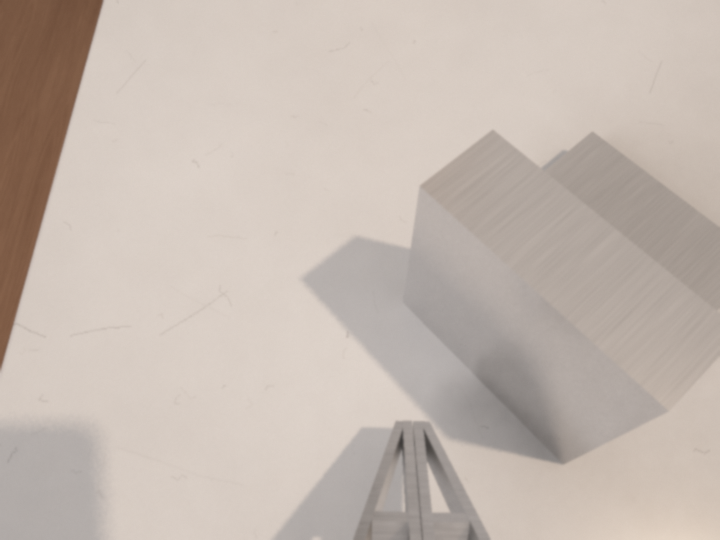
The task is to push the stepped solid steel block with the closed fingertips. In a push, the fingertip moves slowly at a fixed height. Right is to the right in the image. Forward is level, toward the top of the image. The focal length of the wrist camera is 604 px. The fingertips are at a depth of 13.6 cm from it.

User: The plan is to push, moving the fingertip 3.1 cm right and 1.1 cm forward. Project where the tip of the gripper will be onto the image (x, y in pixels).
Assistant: (544, 383)

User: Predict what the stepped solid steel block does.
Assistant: It slides, and turns counterclockwise by about 15° (seen from above).

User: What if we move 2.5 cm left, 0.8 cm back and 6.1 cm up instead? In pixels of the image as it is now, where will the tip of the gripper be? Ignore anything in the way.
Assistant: (250, 405)
